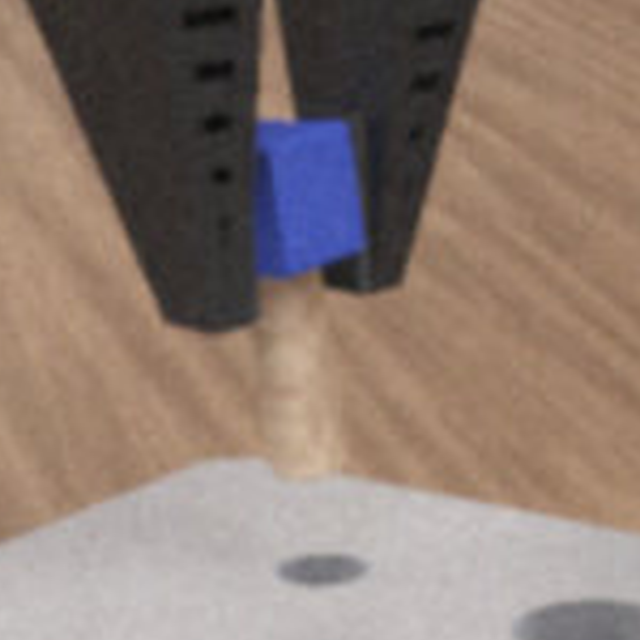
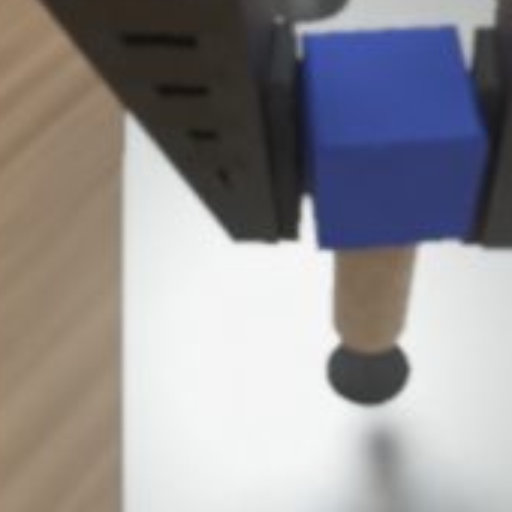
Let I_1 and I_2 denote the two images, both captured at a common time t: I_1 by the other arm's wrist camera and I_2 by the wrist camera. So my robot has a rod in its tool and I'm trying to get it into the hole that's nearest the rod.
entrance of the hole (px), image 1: (322, 569)
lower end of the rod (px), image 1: (310, 470)
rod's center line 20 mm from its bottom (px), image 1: (279, 270)
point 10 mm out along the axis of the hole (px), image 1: (317, 473)
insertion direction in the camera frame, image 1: [0.00, 0.91, 0.41]
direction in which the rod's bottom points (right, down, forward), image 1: [0.09, 0.92, 0.39]
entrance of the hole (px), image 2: (367, 369)
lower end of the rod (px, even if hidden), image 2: (368, 320)
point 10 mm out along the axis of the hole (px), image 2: (368, 313)
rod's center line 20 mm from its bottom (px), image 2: (380, 195)
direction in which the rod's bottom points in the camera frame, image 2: [-0.07, 0.55, 0.83]
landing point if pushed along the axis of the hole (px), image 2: (368, 376)
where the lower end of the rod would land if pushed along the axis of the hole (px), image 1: (315, 567)

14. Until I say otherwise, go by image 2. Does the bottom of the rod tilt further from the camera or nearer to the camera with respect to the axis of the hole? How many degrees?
further, 5 deg

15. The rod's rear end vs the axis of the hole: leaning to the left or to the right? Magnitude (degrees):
right, 3 deg

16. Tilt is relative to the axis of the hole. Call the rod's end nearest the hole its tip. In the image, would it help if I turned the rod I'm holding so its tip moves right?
Yes

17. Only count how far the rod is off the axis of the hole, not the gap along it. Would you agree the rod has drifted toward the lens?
Yes

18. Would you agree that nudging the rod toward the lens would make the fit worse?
Yes
